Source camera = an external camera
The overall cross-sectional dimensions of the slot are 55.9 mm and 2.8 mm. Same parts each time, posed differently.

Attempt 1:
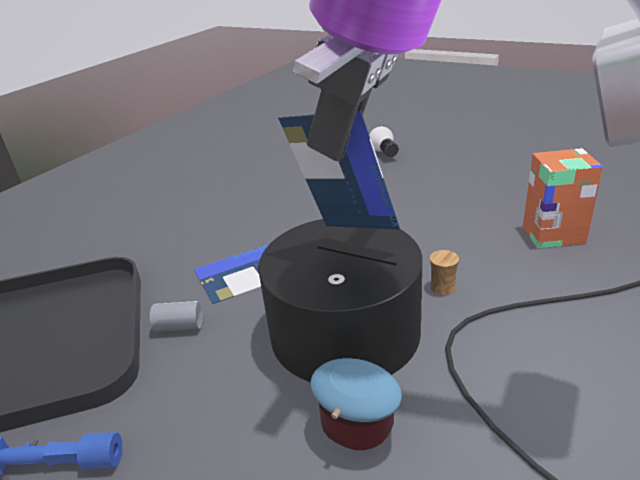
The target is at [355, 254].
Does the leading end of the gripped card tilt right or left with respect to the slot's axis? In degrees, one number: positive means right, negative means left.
14.6
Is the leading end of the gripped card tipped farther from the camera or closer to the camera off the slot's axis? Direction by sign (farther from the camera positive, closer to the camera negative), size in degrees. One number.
8.1
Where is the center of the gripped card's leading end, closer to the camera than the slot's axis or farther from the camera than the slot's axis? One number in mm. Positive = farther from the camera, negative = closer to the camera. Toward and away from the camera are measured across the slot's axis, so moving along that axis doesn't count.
11
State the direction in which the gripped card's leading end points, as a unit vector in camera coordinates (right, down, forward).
[0.33, 0.72, 0.61]

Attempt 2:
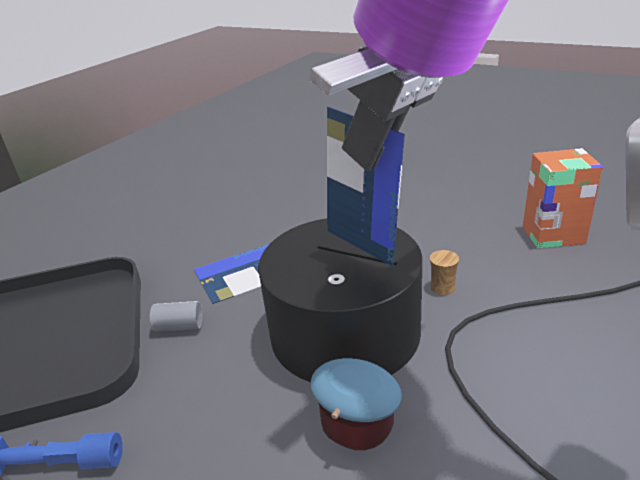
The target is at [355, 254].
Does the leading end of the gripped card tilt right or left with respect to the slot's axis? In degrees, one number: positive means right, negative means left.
-4.3
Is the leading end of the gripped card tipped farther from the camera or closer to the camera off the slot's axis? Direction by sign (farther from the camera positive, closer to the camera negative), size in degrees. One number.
3.2
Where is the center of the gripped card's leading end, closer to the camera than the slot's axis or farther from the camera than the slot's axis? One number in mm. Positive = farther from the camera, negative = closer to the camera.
-6
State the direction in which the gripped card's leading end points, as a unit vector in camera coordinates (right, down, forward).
[0.01, 0.81, 0.59]

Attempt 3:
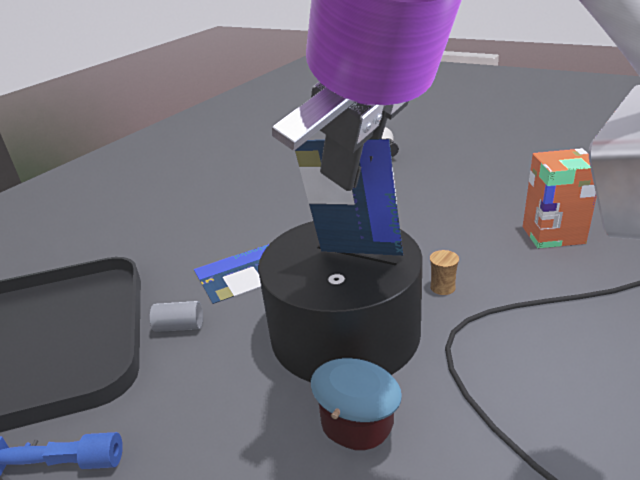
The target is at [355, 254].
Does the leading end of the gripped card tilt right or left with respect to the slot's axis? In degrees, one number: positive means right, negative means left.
5.9
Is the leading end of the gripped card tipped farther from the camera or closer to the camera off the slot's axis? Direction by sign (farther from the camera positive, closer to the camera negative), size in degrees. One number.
9.8
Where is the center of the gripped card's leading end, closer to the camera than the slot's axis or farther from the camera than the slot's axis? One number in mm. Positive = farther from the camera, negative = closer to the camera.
-2
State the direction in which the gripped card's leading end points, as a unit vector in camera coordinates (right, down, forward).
[0.19, 0.73, 0.66]

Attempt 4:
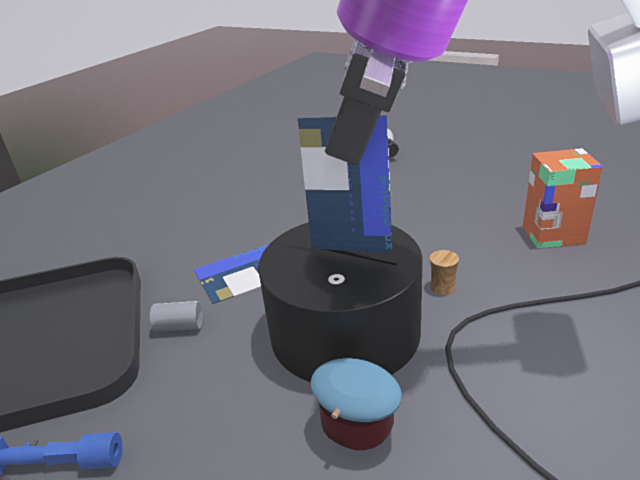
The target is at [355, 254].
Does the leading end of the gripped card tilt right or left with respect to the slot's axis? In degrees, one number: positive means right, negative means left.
0.7
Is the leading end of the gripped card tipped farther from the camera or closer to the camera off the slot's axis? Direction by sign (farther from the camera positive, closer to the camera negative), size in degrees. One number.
-9.0
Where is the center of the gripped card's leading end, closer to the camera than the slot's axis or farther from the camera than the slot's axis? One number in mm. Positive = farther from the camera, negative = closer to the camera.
0
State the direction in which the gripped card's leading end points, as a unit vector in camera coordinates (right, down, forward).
[0.09, 0.91, 0.40]

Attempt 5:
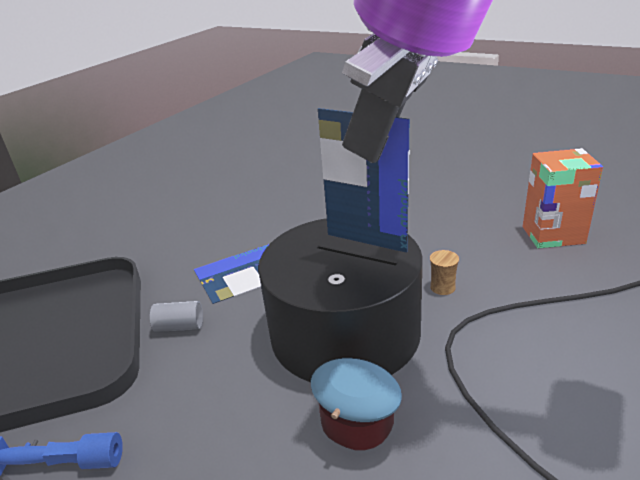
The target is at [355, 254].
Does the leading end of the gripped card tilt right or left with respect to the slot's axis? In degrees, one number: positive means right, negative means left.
-0.4
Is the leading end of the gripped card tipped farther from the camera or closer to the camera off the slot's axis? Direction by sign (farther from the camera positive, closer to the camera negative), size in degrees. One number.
2.0
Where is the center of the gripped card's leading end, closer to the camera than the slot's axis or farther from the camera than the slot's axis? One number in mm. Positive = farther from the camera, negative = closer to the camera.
-4
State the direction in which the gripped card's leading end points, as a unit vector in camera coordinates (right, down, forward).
[0.08, 0.82, 0.57]

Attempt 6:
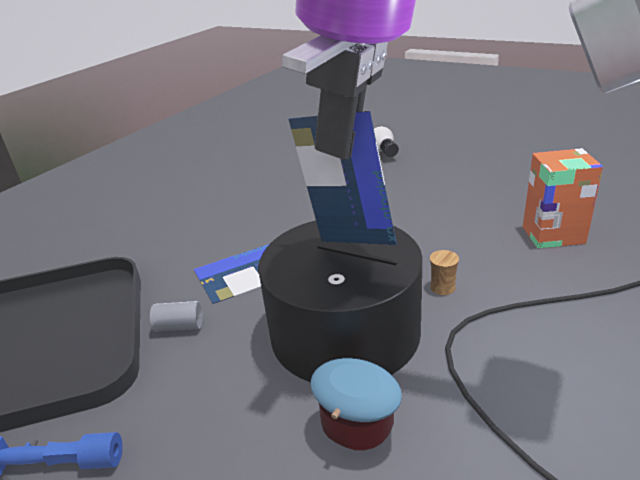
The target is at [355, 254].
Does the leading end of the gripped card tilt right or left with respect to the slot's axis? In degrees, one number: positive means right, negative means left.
8.9
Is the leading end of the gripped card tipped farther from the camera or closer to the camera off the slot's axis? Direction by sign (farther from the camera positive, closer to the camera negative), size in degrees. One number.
-4.2
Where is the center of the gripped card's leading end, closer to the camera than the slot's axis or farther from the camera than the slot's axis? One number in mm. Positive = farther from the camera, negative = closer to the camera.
4
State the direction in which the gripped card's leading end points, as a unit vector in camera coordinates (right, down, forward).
[0.23, 0.86, 0.46]

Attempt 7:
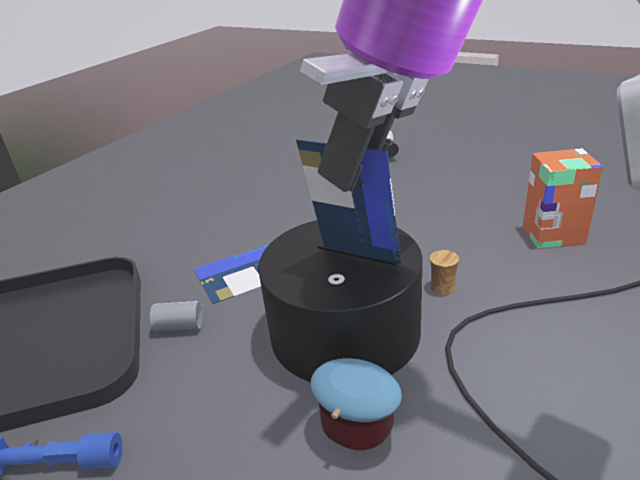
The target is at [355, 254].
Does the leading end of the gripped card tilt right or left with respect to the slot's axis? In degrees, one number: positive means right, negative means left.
5.9
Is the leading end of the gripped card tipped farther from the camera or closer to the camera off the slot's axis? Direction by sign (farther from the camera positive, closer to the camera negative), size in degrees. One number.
12.1
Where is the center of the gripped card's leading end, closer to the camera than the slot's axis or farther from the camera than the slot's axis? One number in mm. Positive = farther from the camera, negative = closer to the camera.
-2
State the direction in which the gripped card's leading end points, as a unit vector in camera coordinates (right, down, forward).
[0.19, 0.70, 0.69]

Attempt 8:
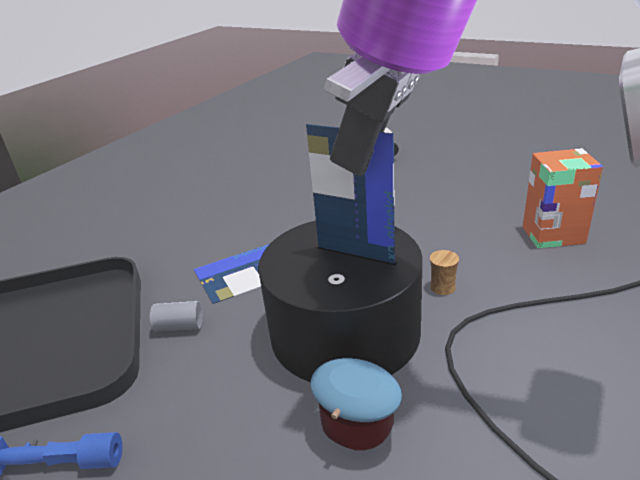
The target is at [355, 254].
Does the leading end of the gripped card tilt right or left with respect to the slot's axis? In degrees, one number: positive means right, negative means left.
0.0
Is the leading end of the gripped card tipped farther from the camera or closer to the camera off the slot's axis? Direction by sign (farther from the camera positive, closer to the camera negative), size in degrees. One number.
0.0
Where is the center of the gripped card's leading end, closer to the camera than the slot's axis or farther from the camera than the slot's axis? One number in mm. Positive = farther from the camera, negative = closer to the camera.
0
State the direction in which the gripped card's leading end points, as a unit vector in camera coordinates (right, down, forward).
[0.08, 0.84, 0.54]
